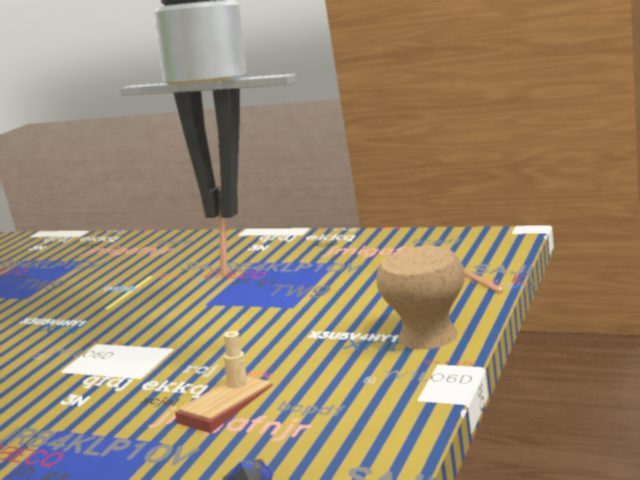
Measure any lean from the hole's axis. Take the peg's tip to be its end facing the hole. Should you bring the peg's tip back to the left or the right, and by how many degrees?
The right, 5.0°
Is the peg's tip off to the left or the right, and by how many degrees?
The left, 5.0°
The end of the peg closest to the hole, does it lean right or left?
It leans left.
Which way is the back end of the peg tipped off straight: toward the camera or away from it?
The back end is tipped away from the camera.
